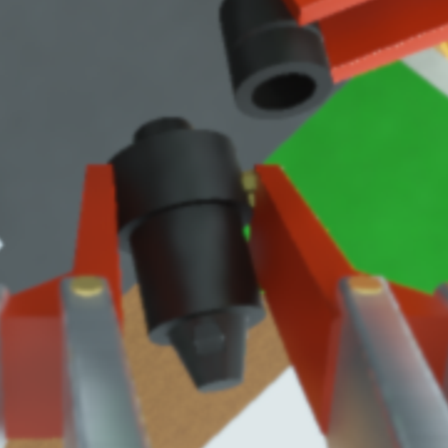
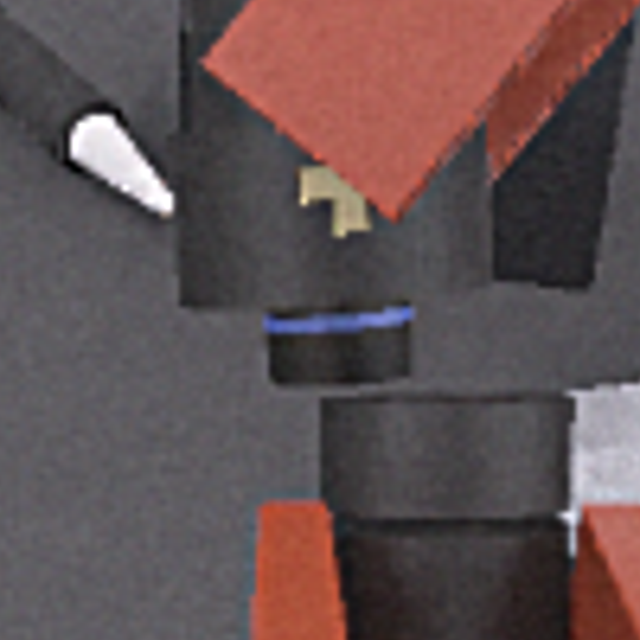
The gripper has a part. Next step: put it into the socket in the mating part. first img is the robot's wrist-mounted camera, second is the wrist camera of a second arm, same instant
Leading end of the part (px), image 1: [162, 132]
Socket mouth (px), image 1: [283, 92]
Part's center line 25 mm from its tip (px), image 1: [186, 238]
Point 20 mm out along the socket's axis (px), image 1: [302, 176]
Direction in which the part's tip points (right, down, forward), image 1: [-0.17, -0.90, 0.41]
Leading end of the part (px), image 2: [342, 379]
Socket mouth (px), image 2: [445, 397]
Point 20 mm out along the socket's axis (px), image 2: [445, 142]
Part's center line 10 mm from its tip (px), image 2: [334, 268]
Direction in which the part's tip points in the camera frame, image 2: [0.08, 0.98, 0.20]
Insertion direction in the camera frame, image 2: [0.01, 0.99, 0.13]
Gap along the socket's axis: 1 mm
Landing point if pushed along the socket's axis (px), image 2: [342, 387]
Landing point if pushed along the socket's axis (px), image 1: [161, 129]

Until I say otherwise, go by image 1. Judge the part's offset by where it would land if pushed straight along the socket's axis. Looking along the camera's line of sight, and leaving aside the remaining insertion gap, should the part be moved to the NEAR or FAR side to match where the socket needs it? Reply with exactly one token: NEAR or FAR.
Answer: NEAR

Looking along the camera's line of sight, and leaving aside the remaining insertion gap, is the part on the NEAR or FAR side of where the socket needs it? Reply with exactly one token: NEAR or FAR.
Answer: FAR

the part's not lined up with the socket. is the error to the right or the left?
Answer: to the left

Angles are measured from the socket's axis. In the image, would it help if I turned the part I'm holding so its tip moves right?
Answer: Yes

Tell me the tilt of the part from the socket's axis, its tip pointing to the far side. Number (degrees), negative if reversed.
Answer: -4

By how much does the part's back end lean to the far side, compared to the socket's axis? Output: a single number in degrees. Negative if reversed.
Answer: 4
